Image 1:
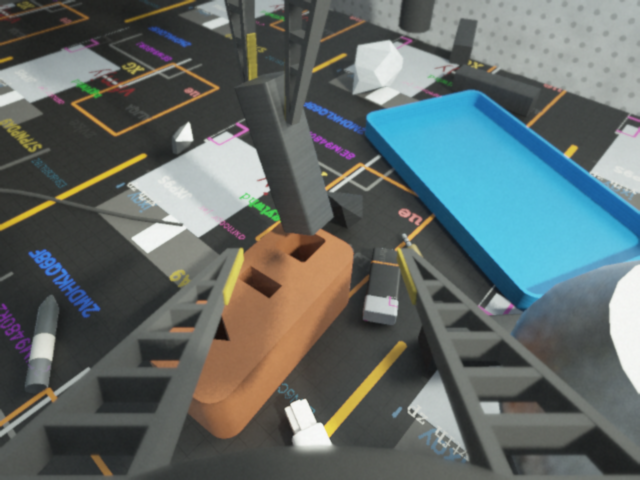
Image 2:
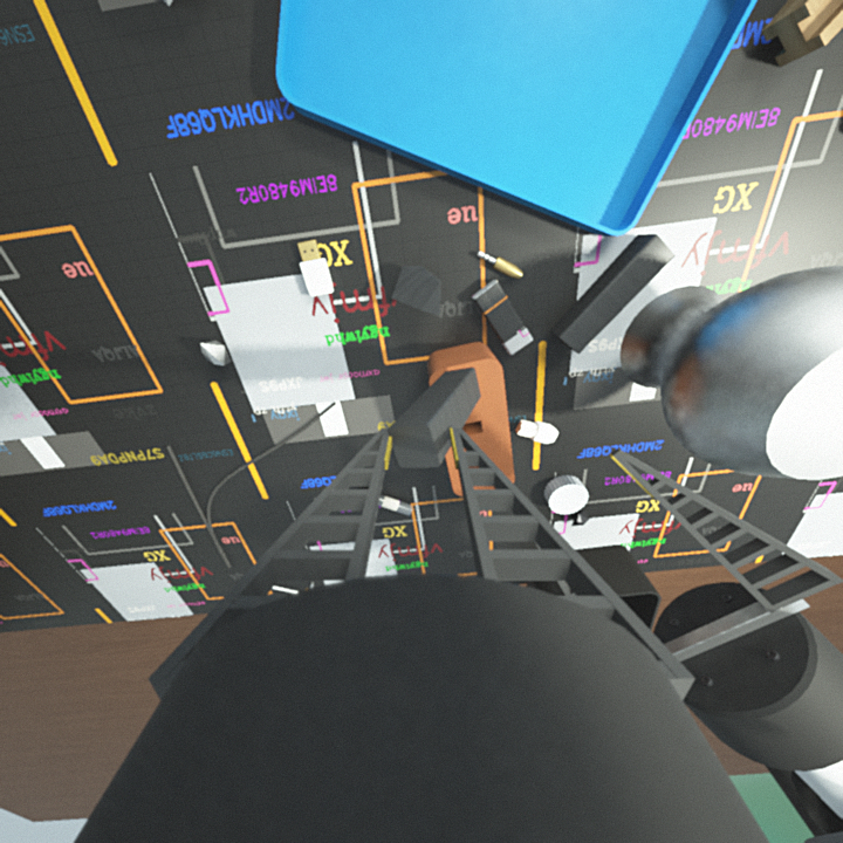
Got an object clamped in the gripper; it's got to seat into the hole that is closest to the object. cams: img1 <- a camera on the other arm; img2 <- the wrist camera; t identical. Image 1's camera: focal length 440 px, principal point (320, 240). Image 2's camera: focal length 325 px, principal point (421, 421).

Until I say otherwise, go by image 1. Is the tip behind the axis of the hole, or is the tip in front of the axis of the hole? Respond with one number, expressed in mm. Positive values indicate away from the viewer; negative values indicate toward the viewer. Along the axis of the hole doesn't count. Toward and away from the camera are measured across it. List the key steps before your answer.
Image 1: tip at (308, 223), hole at (300, 242)
Image 2: tip at (462, 384), hole at (459, 387)
Let g be the gap along the axis, d the offset away from image 1's camera, and s the offset to the right in image 1
s ≈ 5.1 mm
In image 1 it looks 11.0 mm out along the axis: 0.68 g + 0.74 d - 0.01 s = 11.0
In image 2 it looks -0.9 mm out along the axis: 0.4 g - 0.78 d - 0.48 s = -0.9
Solving: g = 11.8 mm, d = 4.1 mm
Answer: +4.1

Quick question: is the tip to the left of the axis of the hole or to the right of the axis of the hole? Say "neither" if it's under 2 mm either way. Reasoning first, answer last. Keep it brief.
Tip at (308, 223), hole at (300, 242)
Gap along the axis ≈ 11.9 mm
Pushed straight in, it lands at (308, 237)
Its miss has a component of 8.6 px to the right
Scale that way ≈ 1.67 px/mm
Offset = 8.6 / 1.67 = 5.1 mm
Answer: Right

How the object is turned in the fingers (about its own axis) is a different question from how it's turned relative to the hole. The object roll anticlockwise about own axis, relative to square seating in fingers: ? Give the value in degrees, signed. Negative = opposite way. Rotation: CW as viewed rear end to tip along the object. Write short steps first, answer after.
Across its tip, its midline runs from (293, 222) to (324, 225)
Square in the fingers, that would run from (297, 219) to (320, 228)
So it's rolled about 17° anticlockwise
Answer: +17

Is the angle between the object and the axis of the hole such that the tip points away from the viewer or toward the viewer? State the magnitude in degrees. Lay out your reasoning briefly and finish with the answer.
If it were straight, the object would be seen about 45° from end-on
It's seen about 64° from end-on
Its rear end leans 64 - 45 = 19° away from the viewer, so its tip points toward the viewer
Answer: 19° toward

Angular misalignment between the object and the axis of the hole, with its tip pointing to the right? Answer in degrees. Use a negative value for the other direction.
+15
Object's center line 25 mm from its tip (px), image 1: (296, 185)
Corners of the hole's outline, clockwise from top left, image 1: (272, 245), (297, 223), (327, 240), (303, 263)
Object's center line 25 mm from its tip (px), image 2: (451, 399)
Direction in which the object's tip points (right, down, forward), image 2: [0.38, -0.45, 0.81]
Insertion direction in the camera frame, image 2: [-0.02, -0.47, 0.88]
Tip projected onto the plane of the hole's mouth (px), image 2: (460, 378)
